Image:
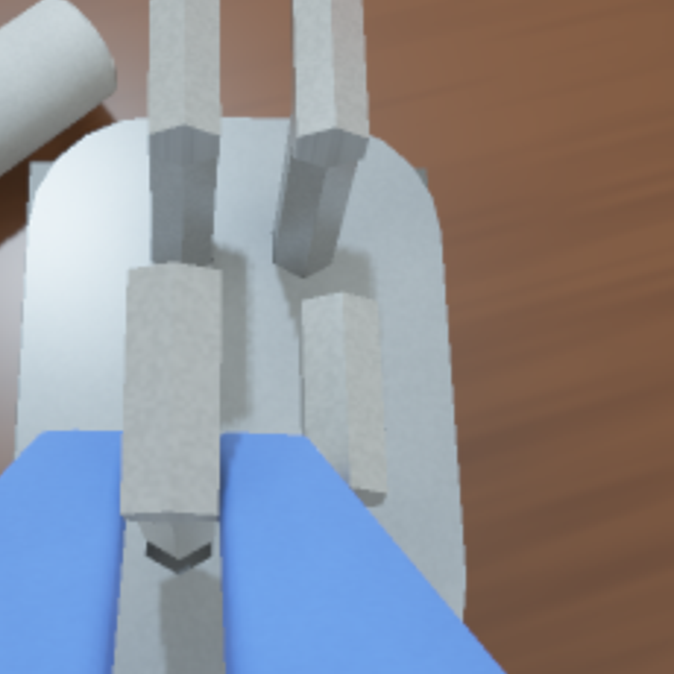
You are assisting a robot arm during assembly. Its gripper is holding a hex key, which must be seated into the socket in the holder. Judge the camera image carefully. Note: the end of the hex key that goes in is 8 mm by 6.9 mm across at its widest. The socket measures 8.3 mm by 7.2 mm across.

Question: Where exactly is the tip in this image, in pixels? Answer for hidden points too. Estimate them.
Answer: (180, 519)
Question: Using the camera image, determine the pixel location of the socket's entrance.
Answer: (179, 537)
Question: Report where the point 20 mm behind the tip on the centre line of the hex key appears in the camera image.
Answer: (176, 495)
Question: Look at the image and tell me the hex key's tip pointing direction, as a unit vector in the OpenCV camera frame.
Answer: [-0.04, 0.25, 0.97]
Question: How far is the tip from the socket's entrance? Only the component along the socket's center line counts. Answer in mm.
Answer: Hard to tell from nearly end-on: roughly 0 to 14 mm. A side view would settle it.
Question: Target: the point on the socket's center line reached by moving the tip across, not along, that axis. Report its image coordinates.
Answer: (180, 513)
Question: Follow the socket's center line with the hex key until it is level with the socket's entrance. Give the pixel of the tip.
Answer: (179, 543)
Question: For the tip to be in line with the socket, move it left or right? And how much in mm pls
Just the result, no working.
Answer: 0 mm
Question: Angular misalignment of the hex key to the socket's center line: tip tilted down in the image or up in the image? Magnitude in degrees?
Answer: 8.4° up
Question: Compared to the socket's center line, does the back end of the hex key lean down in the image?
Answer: yes
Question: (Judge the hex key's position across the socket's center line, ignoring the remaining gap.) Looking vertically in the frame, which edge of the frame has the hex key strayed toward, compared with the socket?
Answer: The bottom edge
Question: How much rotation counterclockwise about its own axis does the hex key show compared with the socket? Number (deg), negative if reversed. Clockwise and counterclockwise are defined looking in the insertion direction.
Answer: -0.6
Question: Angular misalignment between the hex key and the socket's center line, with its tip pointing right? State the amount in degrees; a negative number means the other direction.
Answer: 1.1
